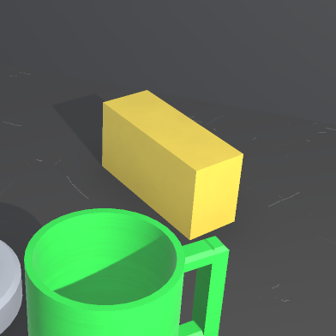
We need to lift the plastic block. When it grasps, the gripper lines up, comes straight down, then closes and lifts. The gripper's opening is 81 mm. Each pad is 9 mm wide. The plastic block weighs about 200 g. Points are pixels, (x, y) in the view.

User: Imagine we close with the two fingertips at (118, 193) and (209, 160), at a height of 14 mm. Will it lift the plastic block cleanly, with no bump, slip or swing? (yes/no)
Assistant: yes
